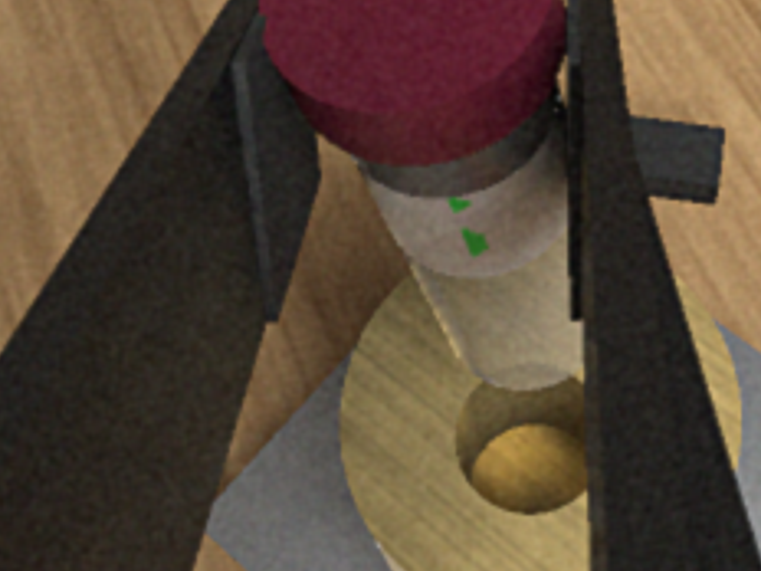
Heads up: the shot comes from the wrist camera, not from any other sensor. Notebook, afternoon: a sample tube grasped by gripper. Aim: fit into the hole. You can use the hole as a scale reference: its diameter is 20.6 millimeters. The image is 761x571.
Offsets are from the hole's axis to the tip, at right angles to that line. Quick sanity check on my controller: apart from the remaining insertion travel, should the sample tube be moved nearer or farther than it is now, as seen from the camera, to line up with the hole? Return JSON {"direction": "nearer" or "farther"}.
{"direction": "nearer"}
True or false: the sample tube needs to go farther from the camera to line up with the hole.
False
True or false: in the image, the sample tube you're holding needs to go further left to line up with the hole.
True
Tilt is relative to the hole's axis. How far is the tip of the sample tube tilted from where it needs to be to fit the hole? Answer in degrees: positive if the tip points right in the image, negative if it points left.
+7°
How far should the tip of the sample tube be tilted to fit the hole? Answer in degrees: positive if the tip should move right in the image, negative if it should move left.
-7°
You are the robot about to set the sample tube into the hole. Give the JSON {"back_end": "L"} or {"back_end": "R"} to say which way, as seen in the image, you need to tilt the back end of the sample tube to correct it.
{"back_end": "R"}
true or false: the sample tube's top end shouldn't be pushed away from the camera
true
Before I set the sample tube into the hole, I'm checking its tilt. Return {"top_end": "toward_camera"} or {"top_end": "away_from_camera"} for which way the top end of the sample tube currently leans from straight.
{"top_end": "away_from_camera"}
